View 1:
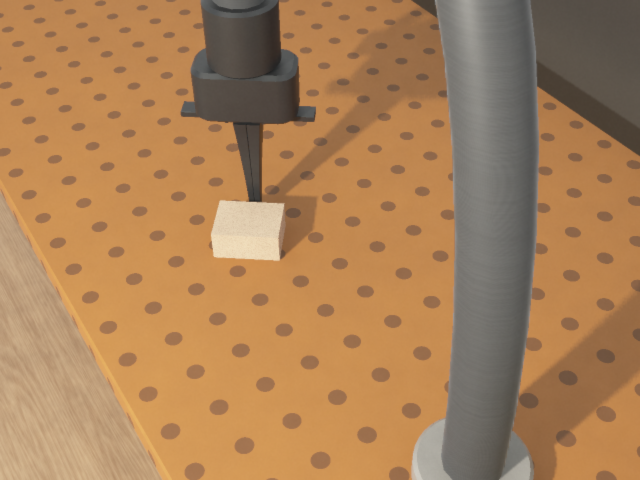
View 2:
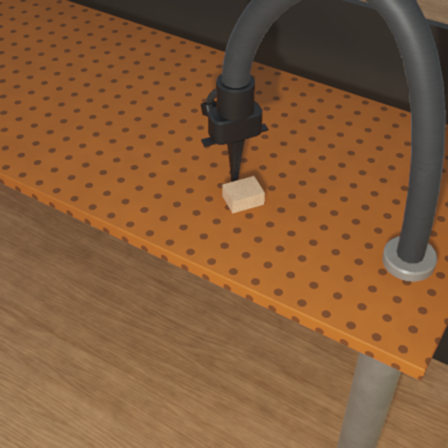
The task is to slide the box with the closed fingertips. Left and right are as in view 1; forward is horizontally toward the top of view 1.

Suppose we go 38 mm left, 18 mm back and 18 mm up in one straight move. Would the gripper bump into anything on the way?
Yes
